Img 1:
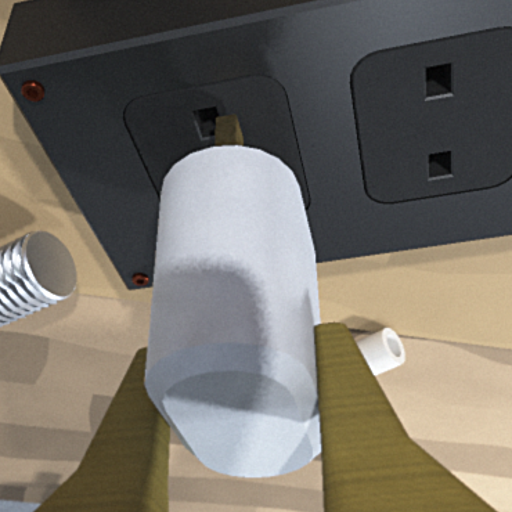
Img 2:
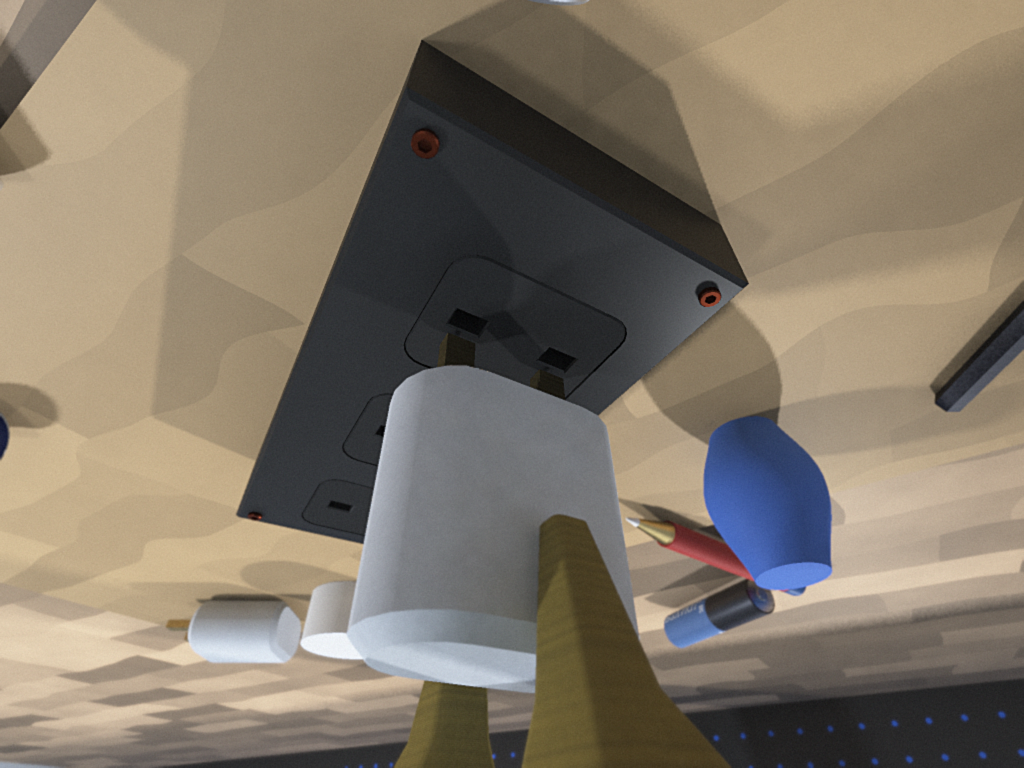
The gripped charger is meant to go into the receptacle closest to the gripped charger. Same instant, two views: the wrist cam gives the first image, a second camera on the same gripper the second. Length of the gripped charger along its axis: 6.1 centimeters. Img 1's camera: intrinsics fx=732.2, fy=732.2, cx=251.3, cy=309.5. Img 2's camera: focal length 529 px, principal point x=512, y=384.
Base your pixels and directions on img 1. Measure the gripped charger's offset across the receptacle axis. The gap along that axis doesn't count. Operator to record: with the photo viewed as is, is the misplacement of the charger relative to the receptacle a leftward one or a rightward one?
Rightward
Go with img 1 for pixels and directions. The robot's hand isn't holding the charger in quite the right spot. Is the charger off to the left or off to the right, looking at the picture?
It's off to the right.
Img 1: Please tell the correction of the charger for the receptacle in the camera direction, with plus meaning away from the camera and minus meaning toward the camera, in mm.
+1 mm
